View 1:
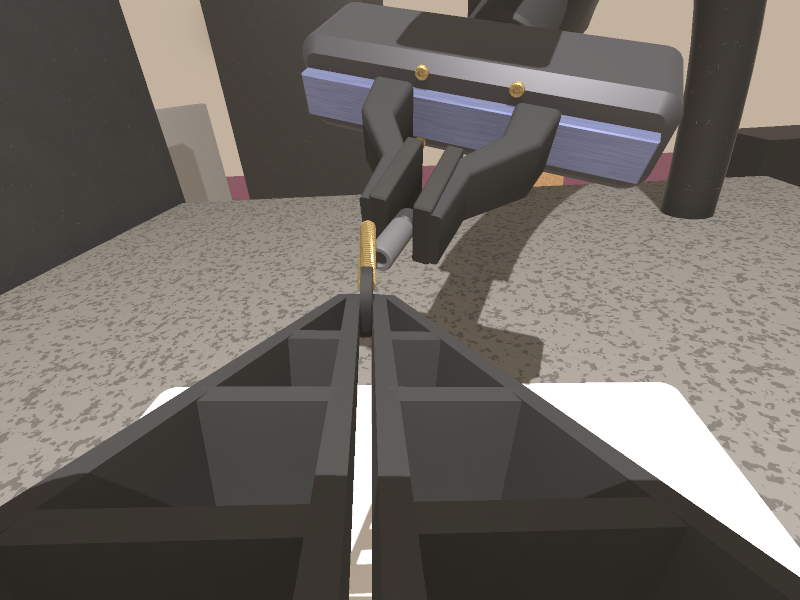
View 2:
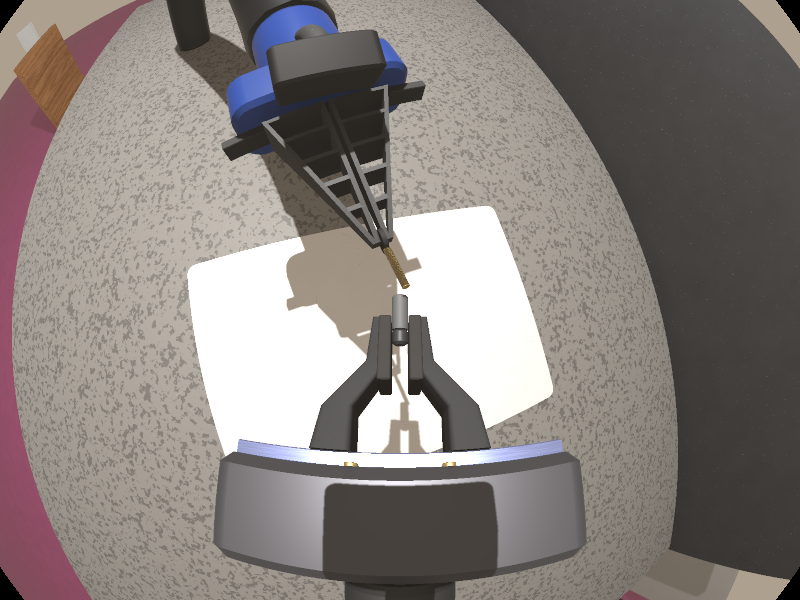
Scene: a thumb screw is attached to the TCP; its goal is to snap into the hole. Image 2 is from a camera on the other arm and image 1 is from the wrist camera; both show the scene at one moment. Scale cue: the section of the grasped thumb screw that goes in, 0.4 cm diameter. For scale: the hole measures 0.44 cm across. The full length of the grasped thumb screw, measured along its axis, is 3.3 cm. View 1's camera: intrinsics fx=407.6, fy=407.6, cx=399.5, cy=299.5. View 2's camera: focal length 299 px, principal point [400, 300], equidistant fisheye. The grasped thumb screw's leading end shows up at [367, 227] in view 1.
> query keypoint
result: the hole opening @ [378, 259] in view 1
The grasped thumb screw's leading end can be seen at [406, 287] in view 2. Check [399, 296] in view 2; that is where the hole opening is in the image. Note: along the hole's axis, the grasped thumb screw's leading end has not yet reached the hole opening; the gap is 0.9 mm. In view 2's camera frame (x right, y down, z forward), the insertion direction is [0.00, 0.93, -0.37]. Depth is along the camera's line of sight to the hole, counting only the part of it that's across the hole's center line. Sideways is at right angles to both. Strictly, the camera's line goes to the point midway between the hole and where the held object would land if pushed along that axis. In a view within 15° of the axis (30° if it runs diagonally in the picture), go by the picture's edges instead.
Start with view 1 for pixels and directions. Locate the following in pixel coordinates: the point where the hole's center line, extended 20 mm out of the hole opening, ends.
[342, 305]

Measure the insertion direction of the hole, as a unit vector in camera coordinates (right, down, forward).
[0.37, -0.60, 0.71]

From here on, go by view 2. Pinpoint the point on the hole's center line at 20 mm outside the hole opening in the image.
[399, 260]

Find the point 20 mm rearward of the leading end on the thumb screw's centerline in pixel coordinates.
[388, 253]

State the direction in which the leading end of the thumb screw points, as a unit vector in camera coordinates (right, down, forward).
[0.41, 0.84, -0.35]

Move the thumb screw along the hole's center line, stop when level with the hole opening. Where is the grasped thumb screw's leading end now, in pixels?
[406, 288]

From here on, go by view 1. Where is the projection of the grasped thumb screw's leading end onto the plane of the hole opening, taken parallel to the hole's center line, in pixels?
[369, 225]

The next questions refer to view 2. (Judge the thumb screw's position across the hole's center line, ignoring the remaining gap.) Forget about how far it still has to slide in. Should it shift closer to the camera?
No

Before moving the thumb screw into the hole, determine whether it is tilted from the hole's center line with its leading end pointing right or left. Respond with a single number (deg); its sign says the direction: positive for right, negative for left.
24

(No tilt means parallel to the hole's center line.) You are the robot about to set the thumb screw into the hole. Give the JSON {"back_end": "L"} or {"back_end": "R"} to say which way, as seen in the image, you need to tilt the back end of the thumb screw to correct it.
{"back_end": "R"}

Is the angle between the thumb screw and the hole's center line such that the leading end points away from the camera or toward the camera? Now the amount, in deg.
1° toward
